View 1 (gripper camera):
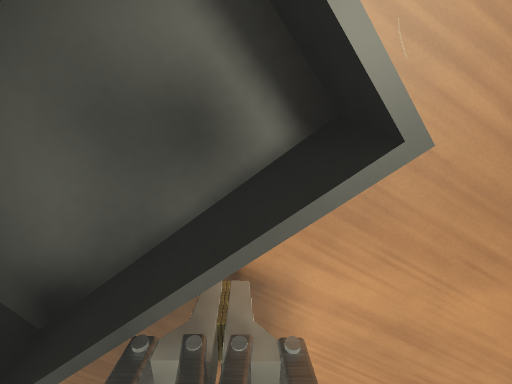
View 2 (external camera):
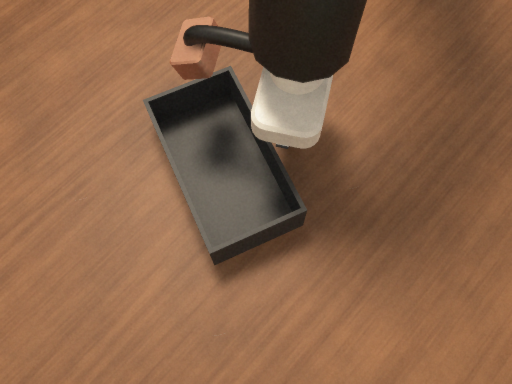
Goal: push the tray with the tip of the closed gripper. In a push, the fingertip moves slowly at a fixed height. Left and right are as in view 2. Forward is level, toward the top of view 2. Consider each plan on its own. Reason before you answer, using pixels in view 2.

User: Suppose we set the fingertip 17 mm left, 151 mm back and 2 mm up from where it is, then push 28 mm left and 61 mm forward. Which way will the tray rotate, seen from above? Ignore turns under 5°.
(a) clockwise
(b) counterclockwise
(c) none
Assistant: Center of mass: (223, 165)
Path: (275, 286) to (244, 220)
Looking along the push, its line passes 4 mm left of the center of mass.
That leaves almost no lever to turn it.
Answer: c

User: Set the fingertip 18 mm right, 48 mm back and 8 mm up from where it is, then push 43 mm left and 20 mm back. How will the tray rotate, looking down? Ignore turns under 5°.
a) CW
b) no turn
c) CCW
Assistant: Center of mass: (223, 165)
Path: (310, 175) to (265, 195)
Looking along the push, its line passes 45 mm left of the center of mass.
Pushing on the left turns it clockwise.
Answer: a

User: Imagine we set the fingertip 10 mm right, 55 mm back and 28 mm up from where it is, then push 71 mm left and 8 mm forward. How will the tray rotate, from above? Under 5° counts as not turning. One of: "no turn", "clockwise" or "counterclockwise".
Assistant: Center of mass: (223, 165)
Path: (304, 174) to (226, 166)
Looking along the push, its line passes 10 mm left of the center of mass.
Pushing on the left turns it clockwise.
Answer: clockwise

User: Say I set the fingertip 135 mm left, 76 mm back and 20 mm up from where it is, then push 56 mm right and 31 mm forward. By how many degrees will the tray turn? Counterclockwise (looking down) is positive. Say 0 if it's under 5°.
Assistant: Center of mass: (223, 165)
Path: (143, 200) to (206, 168)
Looking along the push, its line passes 2 mm right of the center of mass.
That leaves almost no lever to turn it.
Answer: 0
